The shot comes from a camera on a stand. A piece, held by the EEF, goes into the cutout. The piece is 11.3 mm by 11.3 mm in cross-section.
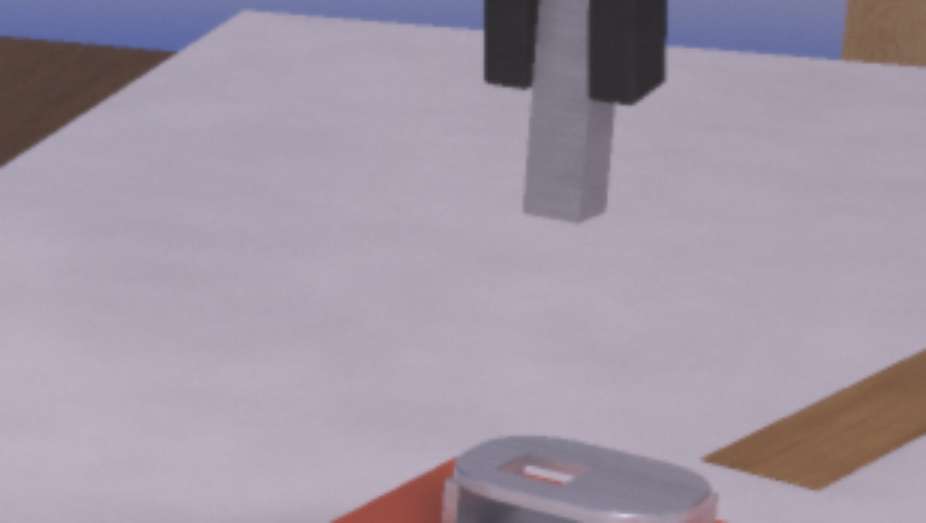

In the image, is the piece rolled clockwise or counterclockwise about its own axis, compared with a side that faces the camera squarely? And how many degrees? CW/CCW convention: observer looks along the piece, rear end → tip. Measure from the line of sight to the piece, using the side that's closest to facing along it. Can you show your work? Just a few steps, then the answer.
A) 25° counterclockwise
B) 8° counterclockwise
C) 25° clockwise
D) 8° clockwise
Across its tip, its midline runs from (536, 207) to (592, 217)
Square to the camera, that would run from (533, 210) to (595, 214)
So it's rolled about 25° clockwise
Answer: C
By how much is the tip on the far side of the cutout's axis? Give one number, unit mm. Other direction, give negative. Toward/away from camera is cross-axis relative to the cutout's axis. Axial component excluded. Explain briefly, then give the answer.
Tip at (564, 212), cutout at (544, 467)
Gap along the axis ≈ 51.4 mm
Pushed straight in, it lands at (542, 468)
Its miss has a component of 1.0 px closer to the camera
Scale that way ≈ 1.69 px/mm
Offset = 1.0 / 1.69 = 0.6 mm
Answer: -0.6
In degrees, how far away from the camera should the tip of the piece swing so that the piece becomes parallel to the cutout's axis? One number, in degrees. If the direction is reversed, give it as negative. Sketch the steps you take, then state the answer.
If it were straight, the piece would be seen about 76° from end-on
It's seen about 76° from end-on
Its rear end leans 76 - 76 = 0°
Answer: 0
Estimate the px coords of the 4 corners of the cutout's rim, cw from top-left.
(497, 468), (528, 452), (590, 466), (560, 484)
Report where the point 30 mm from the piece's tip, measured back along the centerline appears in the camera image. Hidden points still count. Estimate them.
(577, 57)
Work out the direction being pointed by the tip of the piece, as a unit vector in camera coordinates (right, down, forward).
[0.00, 0.96, 0.29]
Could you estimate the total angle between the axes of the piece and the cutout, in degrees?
0°
